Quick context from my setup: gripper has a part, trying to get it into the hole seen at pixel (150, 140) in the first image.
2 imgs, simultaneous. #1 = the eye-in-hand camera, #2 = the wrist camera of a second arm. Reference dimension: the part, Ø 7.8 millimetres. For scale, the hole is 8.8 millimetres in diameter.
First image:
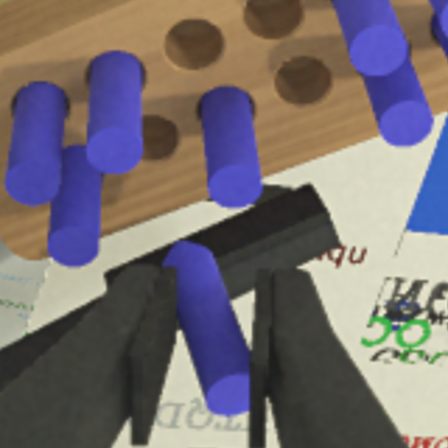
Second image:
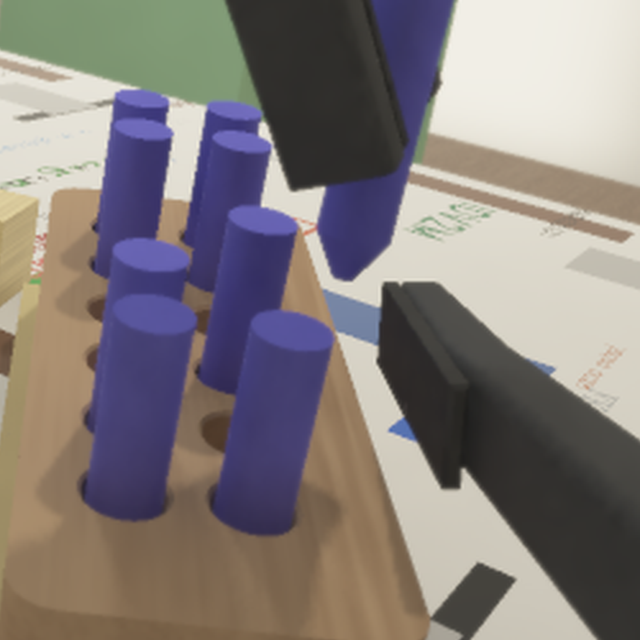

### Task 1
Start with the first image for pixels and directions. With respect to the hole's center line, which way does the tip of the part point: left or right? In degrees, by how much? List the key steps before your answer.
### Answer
Tip at (180, 246)
30 mm back along its center line: (232, 388)
If it were straight, that would be at (190, 395)
The difference has a component of 43.0 px right
At about 7.8 px/mm, that's 43.0 / 7.8 = 5.5 mm
Its tail end leans asin(5.5 / 30) = 11° that way, so its tip points left
=> 11° left
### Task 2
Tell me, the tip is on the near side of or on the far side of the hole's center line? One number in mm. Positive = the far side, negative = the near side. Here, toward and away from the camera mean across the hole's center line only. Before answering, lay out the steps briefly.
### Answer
The first image: tip at (180, 246), hole at (150, 140)
The second image: tip at (342, 278), hole at (242, 434)
Let g be the gap along the axis, d the offset away from the first image's camera, and s the offset to the right in the first image
s ≈ 3.9 mm
In the first image it looks 15.7 mm out along the axis: 0.56 g + 0.83 d - 0.02 s = 15.7
In the second image it looks 17.7 mm out along the axis: 0.85 g - 0.1 d + 0.51 s = 17.7
Solving: g = 19.2 mm, d = 6.1 mm
=> +6.1
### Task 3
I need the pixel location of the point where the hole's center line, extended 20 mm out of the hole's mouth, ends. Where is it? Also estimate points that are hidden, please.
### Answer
(152, 218)
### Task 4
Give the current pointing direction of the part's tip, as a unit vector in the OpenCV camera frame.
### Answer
[-0.25, -0.61, 0.75]
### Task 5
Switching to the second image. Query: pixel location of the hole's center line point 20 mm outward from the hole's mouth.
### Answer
(277, 268)
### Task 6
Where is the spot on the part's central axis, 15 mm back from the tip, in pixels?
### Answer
(377, 136)
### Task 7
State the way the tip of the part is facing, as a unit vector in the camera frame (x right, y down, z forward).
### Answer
[-0.19, 0.95, 0.25]
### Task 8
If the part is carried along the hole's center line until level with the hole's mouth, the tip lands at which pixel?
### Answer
(305, 435)
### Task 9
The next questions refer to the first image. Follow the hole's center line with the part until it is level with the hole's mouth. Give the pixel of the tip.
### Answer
(176, 170)
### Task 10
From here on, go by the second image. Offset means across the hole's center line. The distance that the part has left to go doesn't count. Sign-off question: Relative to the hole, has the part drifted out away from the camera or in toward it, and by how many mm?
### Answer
Out away from the camera, 2.9 mm
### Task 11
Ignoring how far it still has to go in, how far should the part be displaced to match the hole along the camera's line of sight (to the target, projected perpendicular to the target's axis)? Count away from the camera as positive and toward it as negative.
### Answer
-2.9 mm
